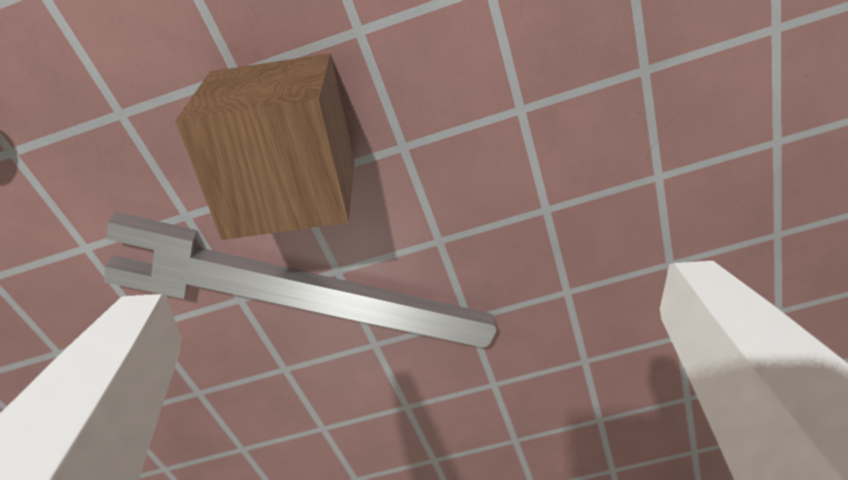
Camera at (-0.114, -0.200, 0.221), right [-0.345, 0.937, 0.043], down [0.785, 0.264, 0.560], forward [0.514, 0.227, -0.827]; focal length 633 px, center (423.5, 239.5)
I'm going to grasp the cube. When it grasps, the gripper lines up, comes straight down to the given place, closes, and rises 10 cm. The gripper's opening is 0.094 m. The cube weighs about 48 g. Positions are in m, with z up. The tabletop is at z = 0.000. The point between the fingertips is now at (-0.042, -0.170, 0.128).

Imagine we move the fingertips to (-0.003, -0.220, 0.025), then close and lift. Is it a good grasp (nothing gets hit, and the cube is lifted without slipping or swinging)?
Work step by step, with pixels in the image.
Open fingertips: (93, 164) and (370, 148)
Their height above the table: 0.025 m
Way in: clear.
The fingers overlap it by 0.019 m from their tips.
Width at the pads: 0.043 m
Once gripped, the pads press on it head-on.
Weight: about 48 g
Center of mass: (277, 144), 0.002 m horizontally from the middle of where it's gripped
The pads can hold that.
Answer: Yes.

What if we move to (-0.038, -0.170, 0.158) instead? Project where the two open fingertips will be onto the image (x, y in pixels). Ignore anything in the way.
(113, 467) and (719, 429)

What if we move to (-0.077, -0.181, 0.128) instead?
(136, 141) and (725, 107)
